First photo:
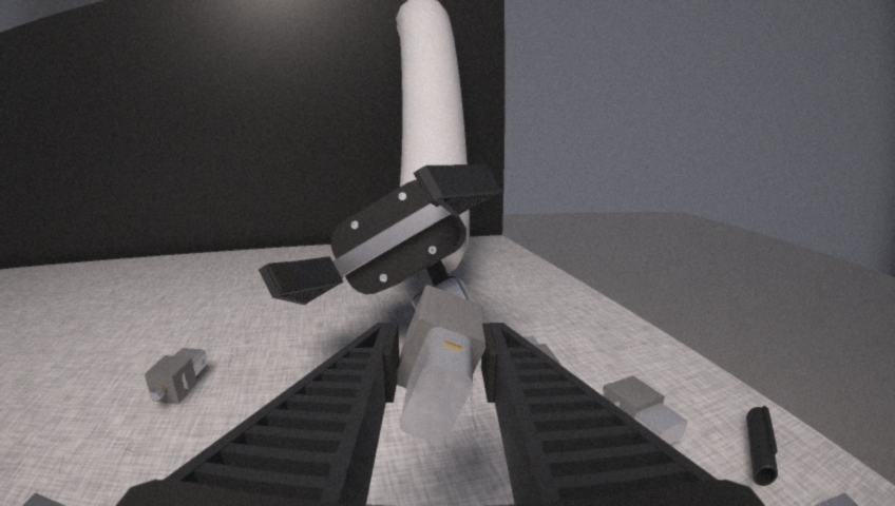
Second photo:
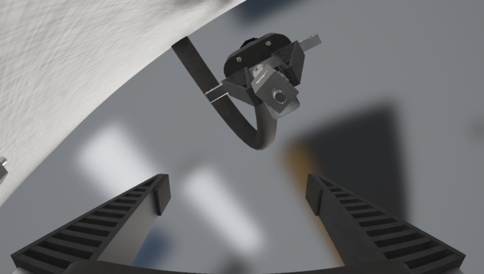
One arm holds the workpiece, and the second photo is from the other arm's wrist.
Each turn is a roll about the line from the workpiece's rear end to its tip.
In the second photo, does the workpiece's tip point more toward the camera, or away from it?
toward
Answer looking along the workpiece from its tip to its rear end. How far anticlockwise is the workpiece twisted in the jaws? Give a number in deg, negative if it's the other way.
20.8
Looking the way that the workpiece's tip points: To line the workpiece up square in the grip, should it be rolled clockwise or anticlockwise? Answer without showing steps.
anticlockwise
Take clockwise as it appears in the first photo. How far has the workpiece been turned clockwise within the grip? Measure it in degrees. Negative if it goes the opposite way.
20.8
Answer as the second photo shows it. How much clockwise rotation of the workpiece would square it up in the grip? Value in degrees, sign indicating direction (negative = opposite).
20.8
